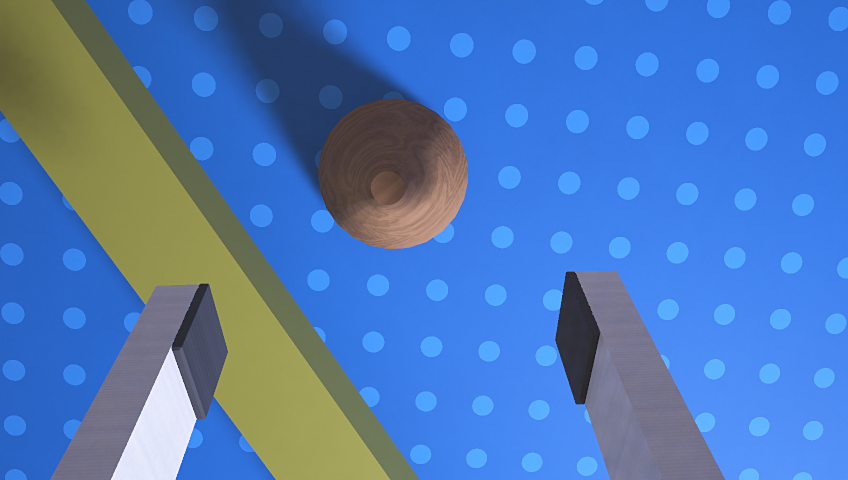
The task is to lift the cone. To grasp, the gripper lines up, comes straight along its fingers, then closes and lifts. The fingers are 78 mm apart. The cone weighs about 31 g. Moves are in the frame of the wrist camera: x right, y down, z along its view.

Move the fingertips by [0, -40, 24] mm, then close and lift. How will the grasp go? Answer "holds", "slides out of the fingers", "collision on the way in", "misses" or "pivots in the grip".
holds
